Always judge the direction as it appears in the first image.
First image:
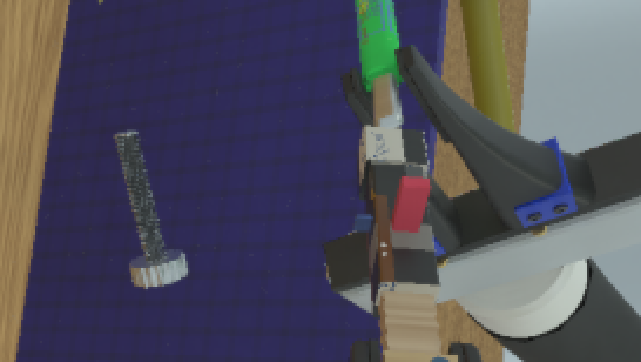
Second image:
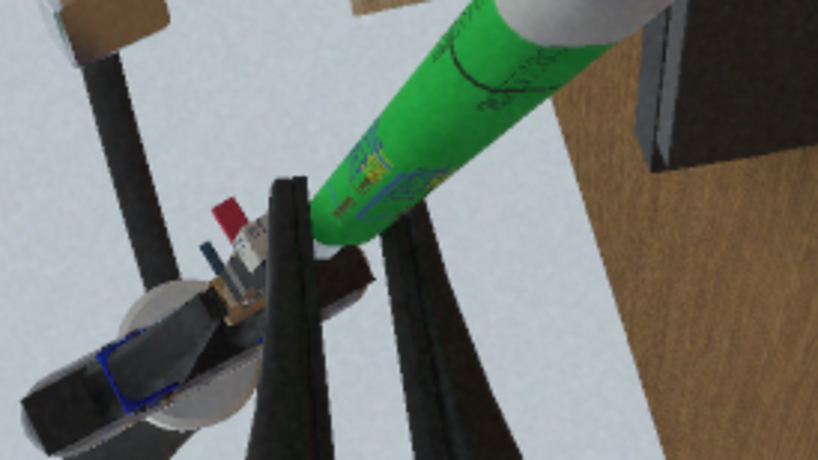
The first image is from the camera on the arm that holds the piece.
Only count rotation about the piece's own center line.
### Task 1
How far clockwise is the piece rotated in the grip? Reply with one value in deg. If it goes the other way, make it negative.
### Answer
+3.0
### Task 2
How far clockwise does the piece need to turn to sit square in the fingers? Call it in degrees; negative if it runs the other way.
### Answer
-3.0
